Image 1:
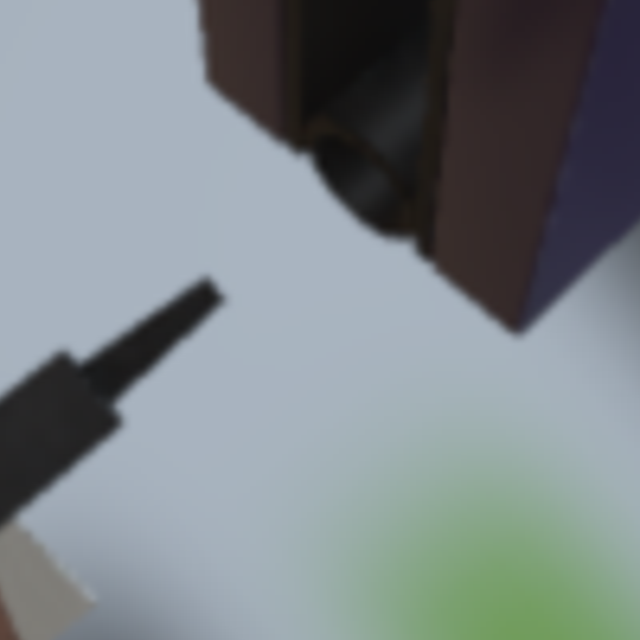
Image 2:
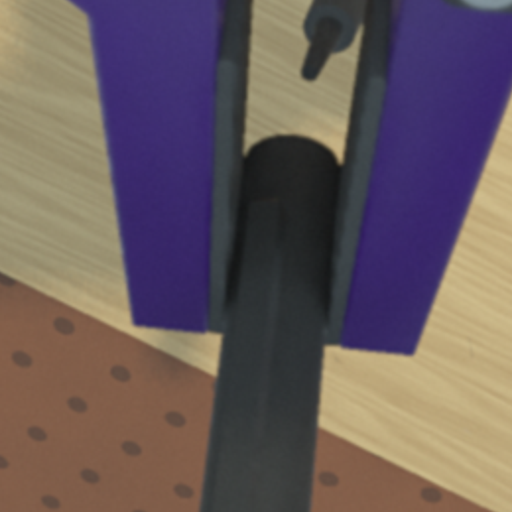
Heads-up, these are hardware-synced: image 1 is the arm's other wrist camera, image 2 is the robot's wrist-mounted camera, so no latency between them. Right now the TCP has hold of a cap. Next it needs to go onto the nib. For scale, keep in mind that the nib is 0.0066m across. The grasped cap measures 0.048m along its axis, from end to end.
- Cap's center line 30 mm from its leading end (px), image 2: (263,427)
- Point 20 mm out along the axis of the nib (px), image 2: (260,181)
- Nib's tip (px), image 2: (309,73)

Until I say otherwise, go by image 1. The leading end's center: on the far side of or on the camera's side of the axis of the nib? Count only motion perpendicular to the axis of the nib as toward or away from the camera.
Far side

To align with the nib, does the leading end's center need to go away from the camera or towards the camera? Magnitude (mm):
Towards, 4.0 mm
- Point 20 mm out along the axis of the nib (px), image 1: (478,80)
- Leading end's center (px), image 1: (358,182)

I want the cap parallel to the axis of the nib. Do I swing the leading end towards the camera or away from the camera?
Away

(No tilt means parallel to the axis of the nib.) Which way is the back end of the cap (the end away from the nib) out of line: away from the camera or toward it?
Away from the camera
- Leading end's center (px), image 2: (292,162)
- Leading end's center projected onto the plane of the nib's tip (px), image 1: (221,291)
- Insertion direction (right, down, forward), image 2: [0.24, -0.64, 0.73]
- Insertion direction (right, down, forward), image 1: [-0.78, 0.62, -0.08]
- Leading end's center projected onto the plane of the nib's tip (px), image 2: (316,106)
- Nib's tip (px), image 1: (217,287)

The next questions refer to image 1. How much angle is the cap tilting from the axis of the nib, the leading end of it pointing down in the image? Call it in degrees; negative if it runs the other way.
+2.7

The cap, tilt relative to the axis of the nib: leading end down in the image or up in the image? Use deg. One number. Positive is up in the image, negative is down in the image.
-2.7

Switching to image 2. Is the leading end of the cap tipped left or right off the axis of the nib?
Left

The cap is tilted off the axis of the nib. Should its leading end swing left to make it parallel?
No
